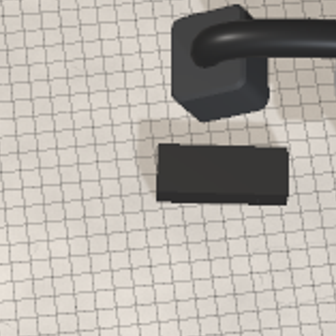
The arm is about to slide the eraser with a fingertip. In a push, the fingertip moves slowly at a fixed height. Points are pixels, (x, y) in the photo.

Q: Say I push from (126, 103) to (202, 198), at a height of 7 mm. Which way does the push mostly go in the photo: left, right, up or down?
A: down

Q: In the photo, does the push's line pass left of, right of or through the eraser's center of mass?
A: Left of it

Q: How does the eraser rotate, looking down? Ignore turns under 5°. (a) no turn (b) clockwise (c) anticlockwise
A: c
